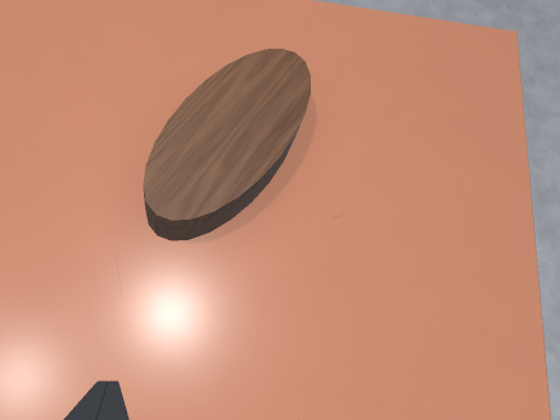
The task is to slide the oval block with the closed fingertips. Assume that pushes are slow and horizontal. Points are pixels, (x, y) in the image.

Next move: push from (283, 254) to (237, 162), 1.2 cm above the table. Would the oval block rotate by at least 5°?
No
